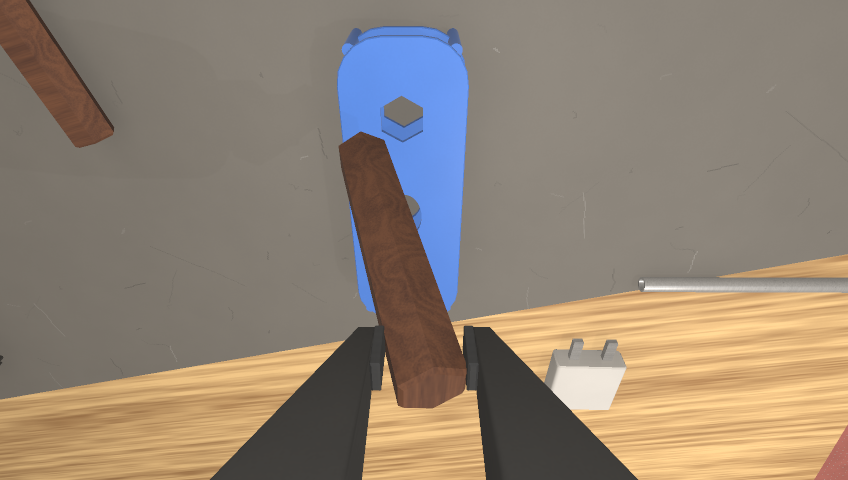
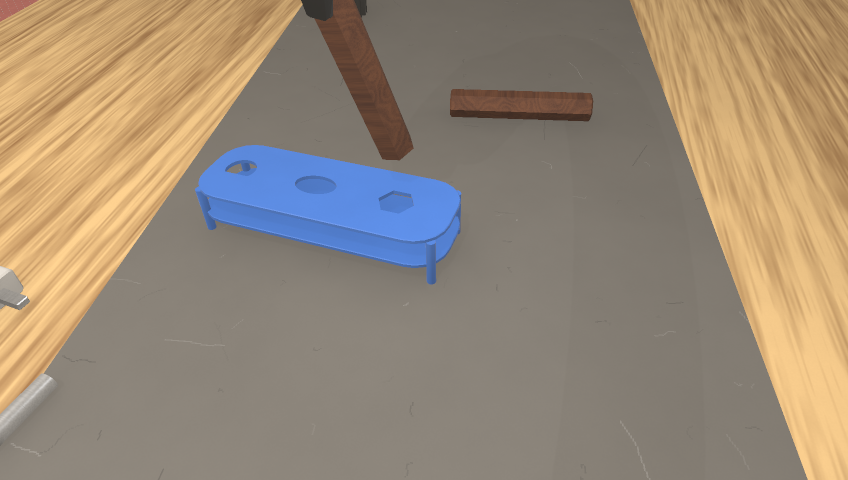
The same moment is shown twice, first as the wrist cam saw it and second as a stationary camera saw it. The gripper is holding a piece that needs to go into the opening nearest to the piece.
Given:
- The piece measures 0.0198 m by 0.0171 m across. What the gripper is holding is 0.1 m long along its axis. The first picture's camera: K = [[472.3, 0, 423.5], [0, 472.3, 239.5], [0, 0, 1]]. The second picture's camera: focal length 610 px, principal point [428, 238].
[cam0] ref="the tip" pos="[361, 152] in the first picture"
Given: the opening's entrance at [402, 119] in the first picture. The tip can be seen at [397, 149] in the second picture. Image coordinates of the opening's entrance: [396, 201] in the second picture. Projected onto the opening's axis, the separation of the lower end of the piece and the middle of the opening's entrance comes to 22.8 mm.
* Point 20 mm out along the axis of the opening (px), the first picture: [400, 139]
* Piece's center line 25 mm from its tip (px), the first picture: [374, 193]
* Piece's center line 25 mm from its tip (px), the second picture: [381, 113]
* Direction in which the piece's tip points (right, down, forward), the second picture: [0.27, 0.59, 0.76]
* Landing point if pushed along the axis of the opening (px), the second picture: [399, 184]
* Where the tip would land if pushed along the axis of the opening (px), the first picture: [367, 128]

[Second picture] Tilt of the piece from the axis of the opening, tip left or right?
Right

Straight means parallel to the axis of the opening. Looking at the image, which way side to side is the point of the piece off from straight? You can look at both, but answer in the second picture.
Right

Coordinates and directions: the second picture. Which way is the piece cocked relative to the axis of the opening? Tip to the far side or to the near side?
Far side

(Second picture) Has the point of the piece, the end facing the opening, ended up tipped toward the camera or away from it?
Away from it

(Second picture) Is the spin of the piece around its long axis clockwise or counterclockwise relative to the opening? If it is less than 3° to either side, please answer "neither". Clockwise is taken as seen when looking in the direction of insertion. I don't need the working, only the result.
neither

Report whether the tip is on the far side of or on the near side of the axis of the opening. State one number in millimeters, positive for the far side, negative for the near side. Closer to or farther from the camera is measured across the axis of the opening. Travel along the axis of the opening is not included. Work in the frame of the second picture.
14.8

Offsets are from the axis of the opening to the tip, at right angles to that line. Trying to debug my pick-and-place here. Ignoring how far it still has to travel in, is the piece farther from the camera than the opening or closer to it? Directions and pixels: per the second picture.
Farther

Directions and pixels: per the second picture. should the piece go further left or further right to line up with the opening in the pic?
further left

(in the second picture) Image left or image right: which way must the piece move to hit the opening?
Image left

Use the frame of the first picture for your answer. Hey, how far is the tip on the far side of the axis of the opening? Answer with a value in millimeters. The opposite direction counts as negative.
6.9

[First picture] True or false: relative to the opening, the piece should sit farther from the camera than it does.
False
